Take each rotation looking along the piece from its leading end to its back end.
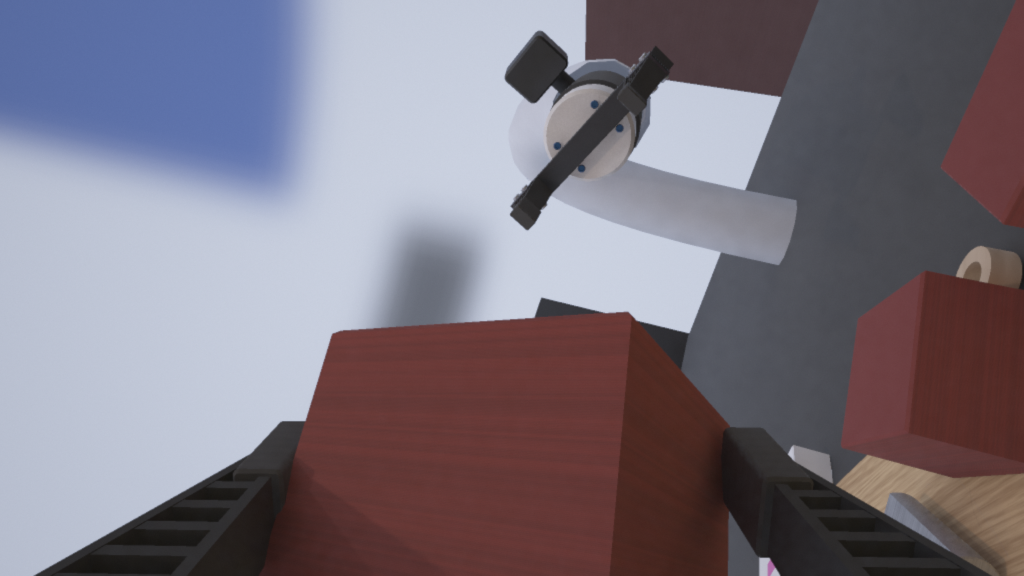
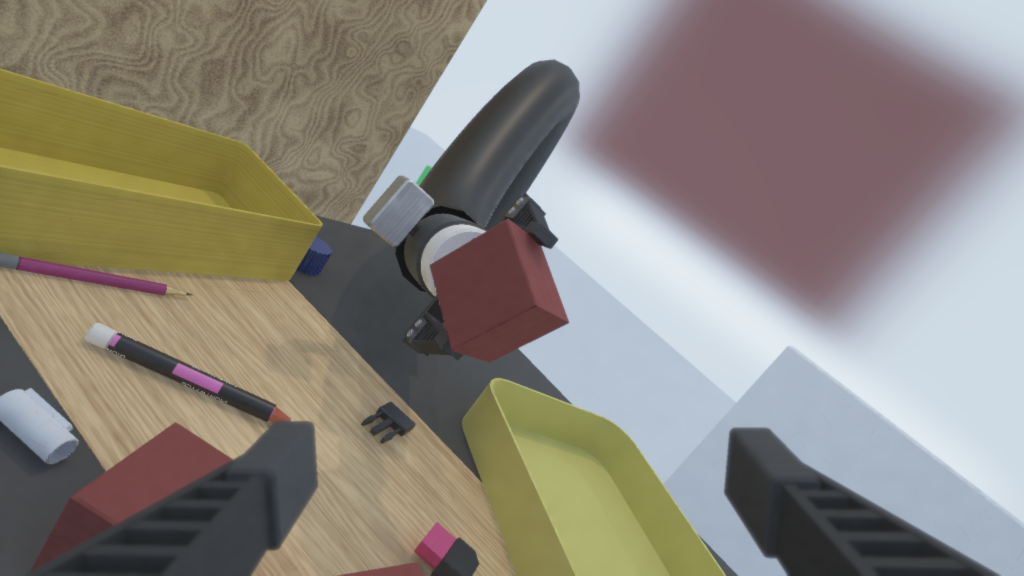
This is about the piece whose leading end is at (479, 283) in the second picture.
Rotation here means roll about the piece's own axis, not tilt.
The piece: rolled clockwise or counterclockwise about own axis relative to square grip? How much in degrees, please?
Clockwise, 30 degrees
